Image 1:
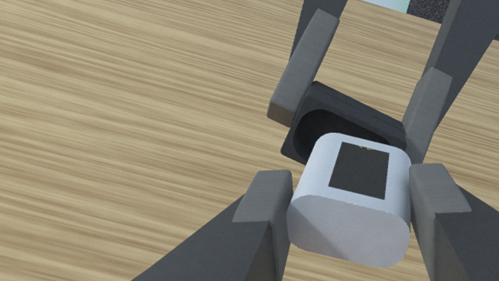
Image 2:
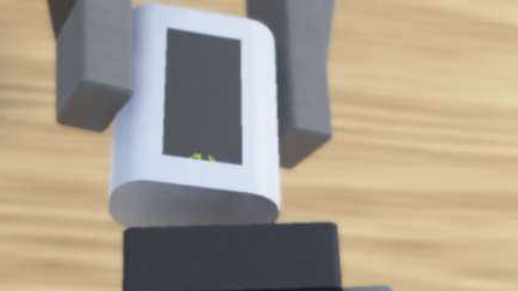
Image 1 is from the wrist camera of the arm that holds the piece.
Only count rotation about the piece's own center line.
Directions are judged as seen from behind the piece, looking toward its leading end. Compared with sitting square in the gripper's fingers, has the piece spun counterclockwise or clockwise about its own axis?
Clockwise
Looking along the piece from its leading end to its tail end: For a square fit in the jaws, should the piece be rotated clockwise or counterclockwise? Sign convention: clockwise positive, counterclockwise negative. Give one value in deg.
14
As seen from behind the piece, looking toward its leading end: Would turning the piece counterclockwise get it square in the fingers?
Yes
